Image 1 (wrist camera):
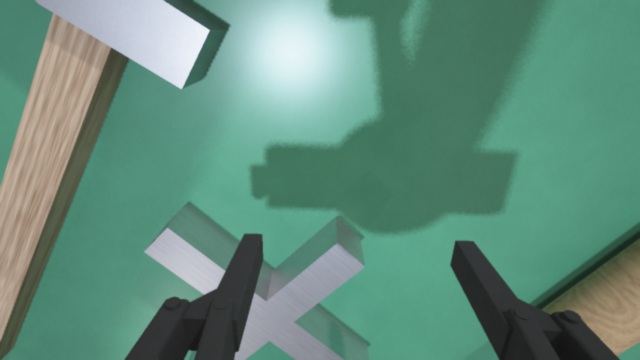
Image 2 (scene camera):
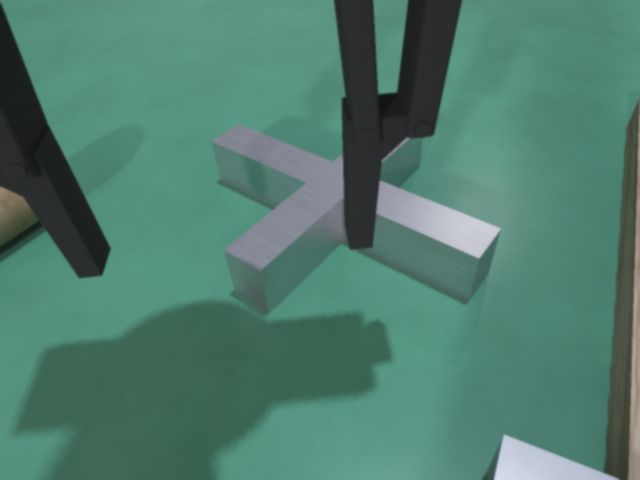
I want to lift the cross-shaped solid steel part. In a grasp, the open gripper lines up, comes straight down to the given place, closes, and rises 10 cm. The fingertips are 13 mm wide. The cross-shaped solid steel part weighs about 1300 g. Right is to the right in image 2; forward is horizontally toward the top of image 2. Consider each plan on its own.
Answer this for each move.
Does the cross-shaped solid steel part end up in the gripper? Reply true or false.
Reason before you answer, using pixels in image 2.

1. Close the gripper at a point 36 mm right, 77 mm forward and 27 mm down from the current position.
Open fingertips: (247, 182) and (414, 165)
Their height above the table: 32 mm
Way in: clear.
Between the pads: nothing. They close 3 mm short of it.
Answer: false

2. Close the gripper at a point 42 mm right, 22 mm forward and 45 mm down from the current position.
Open fingertips: (255, 292) and (442, 272)
Their height above the table: 14 mm
Way in: a finger hits the cross-shaped solid steel part at (250, 265).
Answer: false
